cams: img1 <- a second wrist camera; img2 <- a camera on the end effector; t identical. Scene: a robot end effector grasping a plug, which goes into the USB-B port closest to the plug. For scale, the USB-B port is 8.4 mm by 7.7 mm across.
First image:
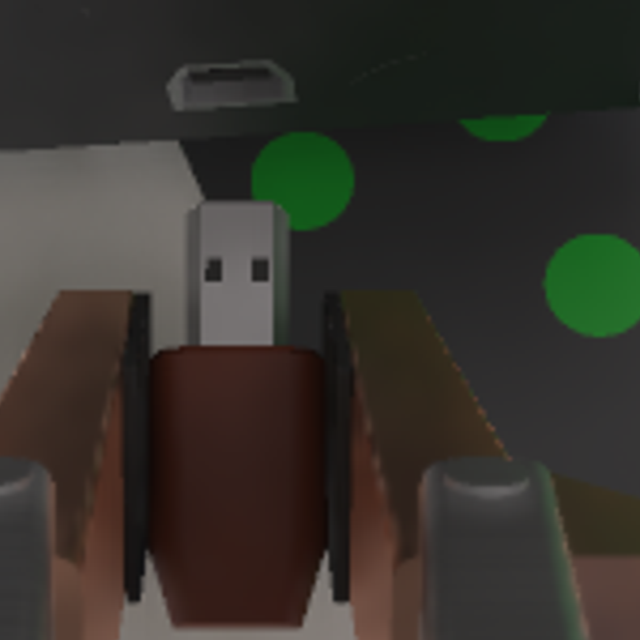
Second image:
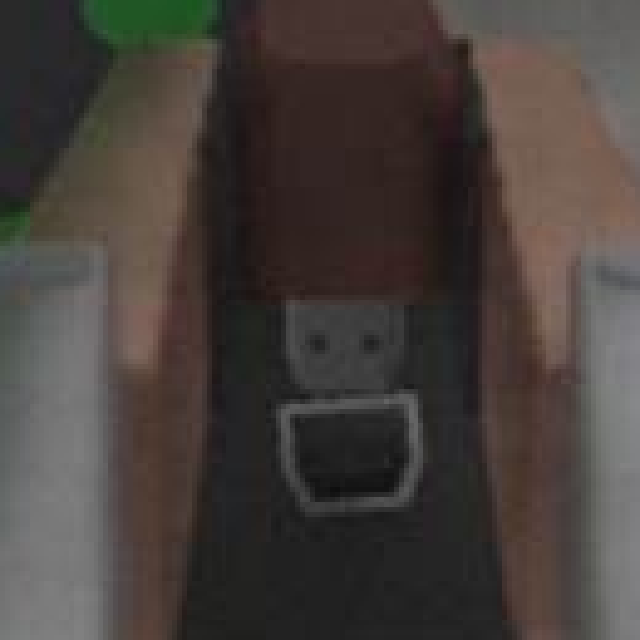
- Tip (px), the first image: [237, 212]
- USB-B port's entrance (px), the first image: [230, 85]
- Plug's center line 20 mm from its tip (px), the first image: [237, 462]
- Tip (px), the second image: [344, 350]
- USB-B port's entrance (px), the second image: [352, 453]
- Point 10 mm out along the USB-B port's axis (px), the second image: [345, 370]
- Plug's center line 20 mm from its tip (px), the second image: [344, 156]
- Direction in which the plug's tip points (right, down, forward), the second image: [0.00, 0.70, 0.71]
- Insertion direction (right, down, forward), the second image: [0.05, 0.70, 0.71]
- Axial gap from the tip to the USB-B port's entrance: 10 mm
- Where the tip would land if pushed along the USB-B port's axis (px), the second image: [351, 435]
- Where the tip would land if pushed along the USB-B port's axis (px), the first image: [231, 92]
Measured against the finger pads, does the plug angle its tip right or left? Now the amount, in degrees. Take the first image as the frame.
0 deg
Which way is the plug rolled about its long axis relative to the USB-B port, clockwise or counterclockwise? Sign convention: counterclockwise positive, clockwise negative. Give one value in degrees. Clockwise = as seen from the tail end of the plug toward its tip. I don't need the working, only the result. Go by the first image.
-4
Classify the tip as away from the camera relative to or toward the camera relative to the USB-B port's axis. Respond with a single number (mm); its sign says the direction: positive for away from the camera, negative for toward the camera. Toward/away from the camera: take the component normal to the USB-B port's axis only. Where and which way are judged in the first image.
2
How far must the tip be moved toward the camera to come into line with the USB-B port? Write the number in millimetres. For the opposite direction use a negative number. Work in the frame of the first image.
2
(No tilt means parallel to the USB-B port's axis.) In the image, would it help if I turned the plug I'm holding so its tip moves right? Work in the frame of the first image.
No
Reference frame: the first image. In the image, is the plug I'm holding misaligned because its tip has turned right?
Yes
